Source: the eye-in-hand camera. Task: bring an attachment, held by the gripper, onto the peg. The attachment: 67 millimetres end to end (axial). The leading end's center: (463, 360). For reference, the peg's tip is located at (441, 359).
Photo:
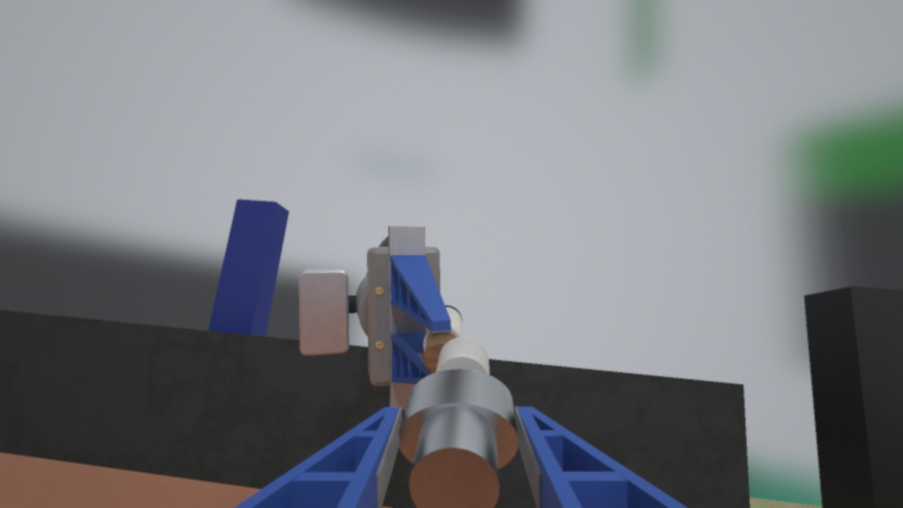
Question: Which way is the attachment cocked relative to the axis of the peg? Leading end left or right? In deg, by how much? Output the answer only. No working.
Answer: 3° right

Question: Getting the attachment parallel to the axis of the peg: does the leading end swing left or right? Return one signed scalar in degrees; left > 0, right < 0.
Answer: 3

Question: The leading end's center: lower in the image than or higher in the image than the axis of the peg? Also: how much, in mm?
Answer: 1.4 mm higher

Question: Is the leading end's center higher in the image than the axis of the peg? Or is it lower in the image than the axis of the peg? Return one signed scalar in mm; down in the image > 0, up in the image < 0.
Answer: -1.4

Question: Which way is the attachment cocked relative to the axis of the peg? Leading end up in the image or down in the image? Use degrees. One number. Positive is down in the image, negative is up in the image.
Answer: -10

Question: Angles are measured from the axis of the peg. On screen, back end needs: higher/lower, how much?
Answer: Higher, 10°
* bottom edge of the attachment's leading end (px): (463, 382)
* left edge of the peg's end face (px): (426, 359)
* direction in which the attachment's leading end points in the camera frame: [0.06, -0.20, 0.98]
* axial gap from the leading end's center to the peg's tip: 6.3 mm
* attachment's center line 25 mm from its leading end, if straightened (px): (465, 380)
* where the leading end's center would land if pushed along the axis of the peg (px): (463, 355)
